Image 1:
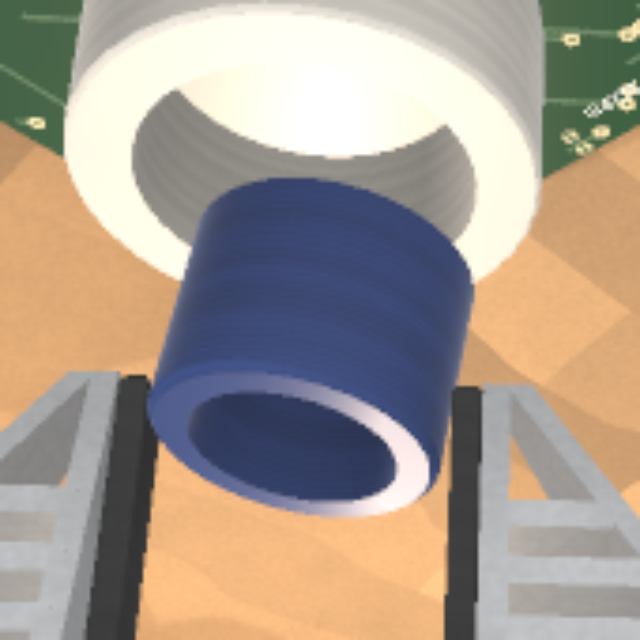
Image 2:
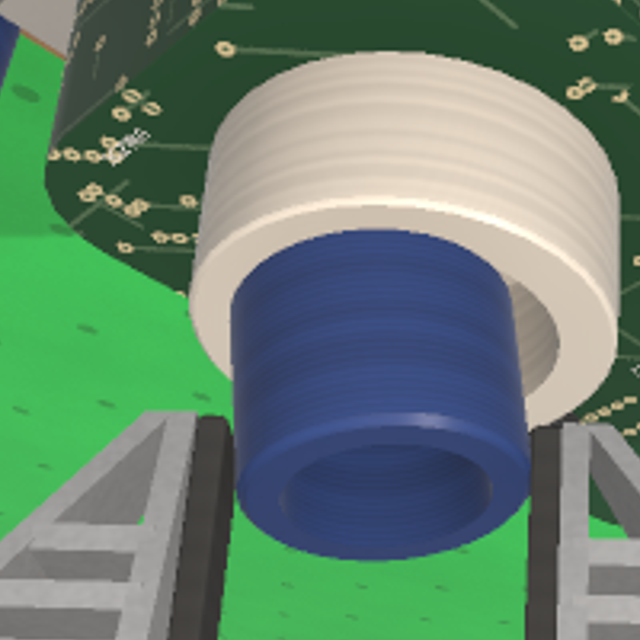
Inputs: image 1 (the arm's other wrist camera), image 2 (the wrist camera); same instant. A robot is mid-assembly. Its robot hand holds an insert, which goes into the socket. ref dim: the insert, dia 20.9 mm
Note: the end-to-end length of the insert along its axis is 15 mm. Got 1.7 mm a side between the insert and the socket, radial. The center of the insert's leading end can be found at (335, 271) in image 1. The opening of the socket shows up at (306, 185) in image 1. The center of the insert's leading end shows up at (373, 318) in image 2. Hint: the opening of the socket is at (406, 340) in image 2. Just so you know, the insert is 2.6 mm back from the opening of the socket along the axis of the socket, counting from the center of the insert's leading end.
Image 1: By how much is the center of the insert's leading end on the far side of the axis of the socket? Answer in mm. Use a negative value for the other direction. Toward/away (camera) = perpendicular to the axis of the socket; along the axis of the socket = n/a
+6

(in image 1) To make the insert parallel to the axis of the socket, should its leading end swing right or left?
left

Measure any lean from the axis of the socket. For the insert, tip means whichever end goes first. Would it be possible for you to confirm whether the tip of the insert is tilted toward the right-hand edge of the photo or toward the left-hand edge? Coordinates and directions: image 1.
It is tilted toward the right-hand edge.

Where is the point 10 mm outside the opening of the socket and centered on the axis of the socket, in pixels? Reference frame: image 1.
(296, 304)

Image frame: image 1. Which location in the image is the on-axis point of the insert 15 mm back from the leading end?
(293, 446)

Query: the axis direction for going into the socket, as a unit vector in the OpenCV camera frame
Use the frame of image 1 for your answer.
[0.01, -0.92, 0.40]

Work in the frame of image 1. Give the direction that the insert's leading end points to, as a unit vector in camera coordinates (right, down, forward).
[0.15, -0.90, 0.40]

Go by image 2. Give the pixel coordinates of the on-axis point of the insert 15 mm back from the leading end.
(387, 495)

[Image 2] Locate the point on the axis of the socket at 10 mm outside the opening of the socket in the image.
(397, 450)

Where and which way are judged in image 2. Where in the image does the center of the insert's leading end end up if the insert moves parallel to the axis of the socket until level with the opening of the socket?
(375, 289)

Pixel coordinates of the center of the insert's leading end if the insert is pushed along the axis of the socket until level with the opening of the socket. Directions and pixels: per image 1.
(338, 242)

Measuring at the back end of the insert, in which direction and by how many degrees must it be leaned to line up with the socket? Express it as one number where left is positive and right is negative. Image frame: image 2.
+8°
